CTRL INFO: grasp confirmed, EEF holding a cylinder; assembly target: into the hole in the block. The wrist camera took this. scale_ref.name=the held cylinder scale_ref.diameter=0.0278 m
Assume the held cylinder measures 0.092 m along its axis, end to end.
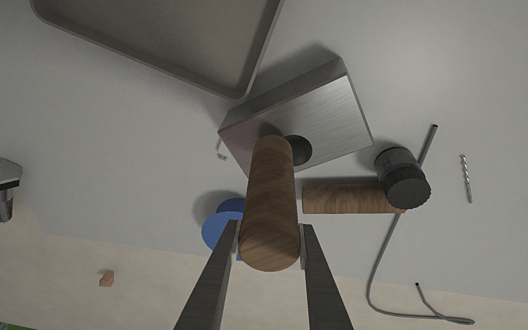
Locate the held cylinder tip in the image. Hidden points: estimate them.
[272, 151]
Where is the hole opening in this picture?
[293, 151]
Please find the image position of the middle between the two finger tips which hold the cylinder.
[270, 226]
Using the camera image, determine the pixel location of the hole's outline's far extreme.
[291, 166]
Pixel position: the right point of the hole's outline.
[312, 153]
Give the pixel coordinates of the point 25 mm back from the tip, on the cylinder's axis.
[271, 170]
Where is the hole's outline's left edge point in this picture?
[275, 149]
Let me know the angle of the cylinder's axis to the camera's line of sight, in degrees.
29
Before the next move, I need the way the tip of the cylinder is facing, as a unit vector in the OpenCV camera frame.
[0.04, -0.53, 0.85]
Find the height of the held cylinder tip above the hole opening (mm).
11
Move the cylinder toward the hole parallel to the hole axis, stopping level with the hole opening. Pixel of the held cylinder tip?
[273, 143]
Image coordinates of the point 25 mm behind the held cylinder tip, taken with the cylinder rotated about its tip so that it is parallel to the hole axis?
[269, 172]
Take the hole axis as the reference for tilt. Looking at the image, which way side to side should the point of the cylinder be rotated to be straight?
Right
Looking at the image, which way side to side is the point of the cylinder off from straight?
Left
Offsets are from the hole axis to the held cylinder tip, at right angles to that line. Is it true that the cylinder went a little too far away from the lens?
No
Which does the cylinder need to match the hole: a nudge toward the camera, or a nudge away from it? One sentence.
It needs a nudge away from the camera.
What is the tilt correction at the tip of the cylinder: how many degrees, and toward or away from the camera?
3° toward the camera
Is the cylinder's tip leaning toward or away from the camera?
It's leaning away from the camera.
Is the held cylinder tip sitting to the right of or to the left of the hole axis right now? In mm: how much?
15 mm left
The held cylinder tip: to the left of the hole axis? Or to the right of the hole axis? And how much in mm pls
15 mm left
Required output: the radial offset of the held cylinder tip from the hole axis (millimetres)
16
